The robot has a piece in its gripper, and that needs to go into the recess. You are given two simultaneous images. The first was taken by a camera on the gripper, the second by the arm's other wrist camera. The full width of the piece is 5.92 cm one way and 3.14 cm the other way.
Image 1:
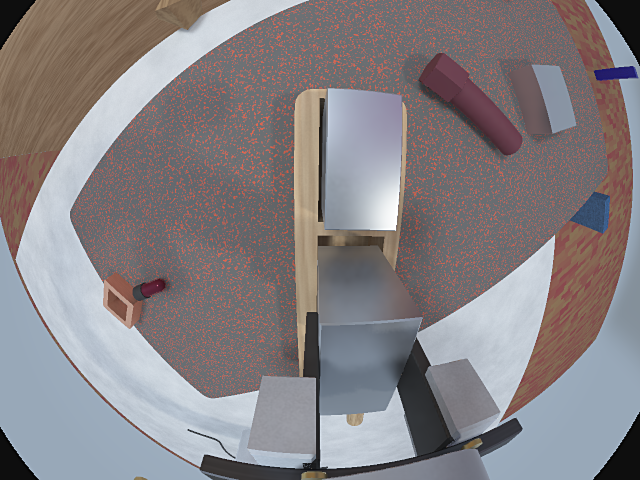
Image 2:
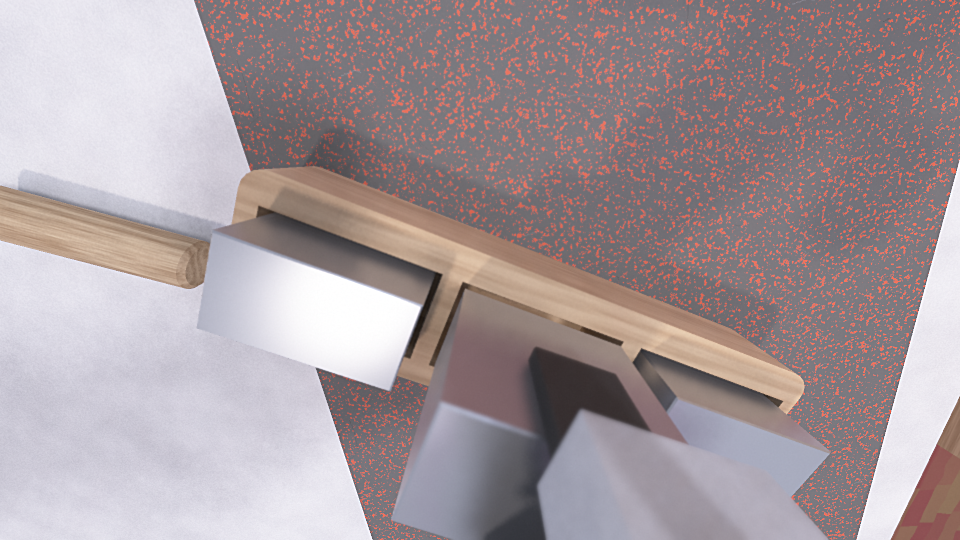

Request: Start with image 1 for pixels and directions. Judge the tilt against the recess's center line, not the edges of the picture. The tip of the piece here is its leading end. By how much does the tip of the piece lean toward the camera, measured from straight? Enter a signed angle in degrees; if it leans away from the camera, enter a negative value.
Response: 2°
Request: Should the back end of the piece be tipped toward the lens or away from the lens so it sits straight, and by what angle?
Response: Toward the lens, 2°
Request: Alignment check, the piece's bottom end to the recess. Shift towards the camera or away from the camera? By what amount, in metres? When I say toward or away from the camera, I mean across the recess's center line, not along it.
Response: 0.000 m
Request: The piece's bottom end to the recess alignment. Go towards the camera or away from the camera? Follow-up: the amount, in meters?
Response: 0.000 m
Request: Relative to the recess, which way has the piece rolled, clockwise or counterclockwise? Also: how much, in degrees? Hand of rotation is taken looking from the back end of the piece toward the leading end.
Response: counterclockwise, 1 deg
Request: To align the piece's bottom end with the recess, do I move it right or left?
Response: right
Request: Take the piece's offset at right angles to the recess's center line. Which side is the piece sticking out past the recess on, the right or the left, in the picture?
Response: left
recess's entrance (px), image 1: (348, 288)
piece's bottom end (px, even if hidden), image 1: (345, 293)
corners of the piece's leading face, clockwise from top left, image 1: (318, 246), (376, 246), (365, 329), (318, 331)
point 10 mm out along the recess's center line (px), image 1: (350, 297)
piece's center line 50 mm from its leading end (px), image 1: (358, 361)
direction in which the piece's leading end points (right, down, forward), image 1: [0.00, -0.34, 0.94]
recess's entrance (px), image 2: (525, 353)
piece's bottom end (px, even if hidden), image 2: (526, 354)
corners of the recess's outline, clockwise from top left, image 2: (462, 281), (624, 341), (579, 416), (428, 365)
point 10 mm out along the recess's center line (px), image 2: (528, 368)
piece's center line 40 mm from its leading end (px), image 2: (540, 437)
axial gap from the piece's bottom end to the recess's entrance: 0.004 m
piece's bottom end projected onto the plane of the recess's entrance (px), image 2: (525, 348)
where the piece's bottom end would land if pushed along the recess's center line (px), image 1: (344, 289)
